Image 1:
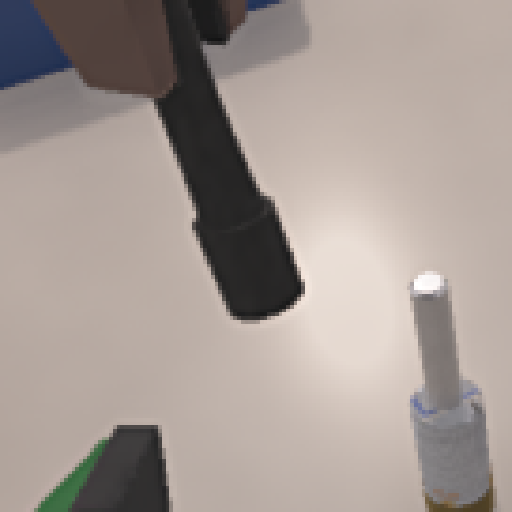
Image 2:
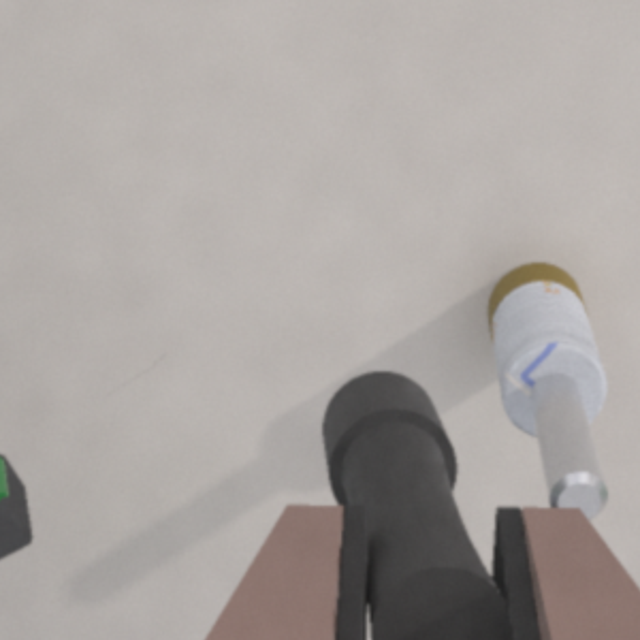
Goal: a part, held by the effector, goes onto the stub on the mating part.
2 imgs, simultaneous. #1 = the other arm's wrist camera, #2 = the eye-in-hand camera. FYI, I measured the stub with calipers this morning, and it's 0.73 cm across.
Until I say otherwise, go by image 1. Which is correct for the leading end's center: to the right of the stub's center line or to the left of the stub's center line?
Left

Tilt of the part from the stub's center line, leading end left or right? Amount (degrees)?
6.0 deg right

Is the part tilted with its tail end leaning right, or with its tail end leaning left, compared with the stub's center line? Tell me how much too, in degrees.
6.0 deg left

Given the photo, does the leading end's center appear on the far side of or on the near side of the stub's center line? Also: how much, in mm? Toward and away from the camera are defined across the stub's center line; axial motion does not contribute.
12 mm to the near side

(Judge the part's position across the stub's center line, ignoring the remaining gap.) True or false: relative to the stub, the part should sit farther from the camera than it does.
True

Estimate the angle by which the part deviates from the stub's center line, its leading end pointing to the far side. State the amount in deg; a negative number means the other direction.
-10.1

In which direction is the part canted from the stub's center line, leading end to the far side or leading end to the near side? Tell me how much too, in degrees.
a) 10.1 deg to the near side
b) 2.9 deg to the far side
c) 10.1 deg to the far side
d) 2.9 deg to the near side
a
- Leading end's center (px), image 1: (267, 300)
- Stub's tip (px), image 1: (428, 282)
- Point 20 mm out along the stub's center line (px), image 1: (414, 192)
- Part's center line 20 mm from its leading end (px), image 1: (223, 191)
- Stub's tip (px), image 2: (579, 501)
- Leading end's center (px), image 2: (380, 427)
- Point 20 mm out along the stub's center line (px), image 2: (599, 590)
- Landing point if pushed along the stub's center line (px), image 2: (380, 378)
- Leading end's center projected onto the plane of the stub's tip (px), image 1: (283, 357)

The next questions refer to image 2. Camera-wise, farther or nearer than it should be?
Nearer

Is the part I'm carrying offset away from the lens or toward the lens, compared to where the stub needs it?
It's offset toward the lens.

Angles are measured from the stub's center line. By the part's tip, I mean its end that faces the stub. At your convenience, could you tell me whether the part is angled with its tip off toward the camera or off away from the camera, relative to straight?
Away
